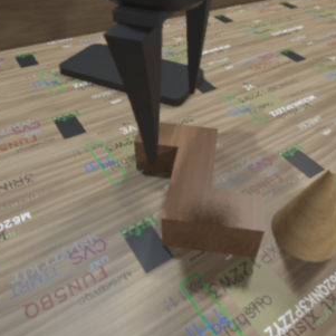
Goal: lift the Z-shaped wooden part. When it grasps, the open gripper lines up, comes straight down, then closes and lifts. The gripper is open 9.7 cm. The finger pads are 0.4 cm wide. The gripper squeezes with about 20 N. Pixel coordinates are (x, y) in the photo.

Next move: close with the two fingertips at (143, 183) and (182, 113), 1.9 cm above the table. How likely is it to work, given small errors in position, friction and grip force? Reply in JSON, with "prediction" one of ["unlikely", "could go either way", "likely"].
{"prediction": "likely"}
